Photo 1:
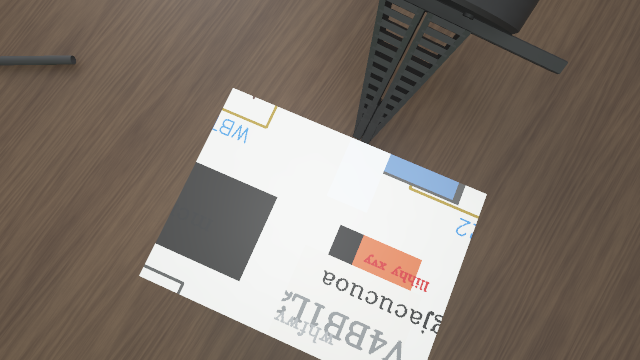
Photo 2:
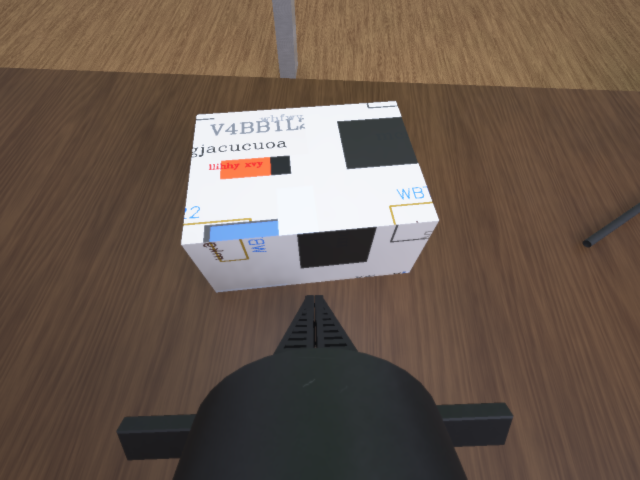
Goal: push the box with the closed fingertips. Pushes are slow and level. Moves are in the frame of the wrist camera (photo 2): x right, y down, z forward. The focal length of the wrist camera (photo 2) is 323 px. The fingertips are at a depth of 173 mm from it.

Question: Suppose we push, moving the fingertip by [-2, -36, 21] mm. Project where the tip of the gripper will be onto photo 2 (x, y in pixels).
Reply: [311, 240]

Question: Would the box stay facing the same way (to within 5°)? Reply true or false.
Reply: true

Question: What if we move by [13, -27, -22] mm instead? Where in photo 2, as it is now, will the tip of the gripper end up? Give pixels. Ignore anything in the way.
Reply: [340, 261]

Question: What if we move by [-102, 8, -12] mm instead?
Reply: [109, 328]
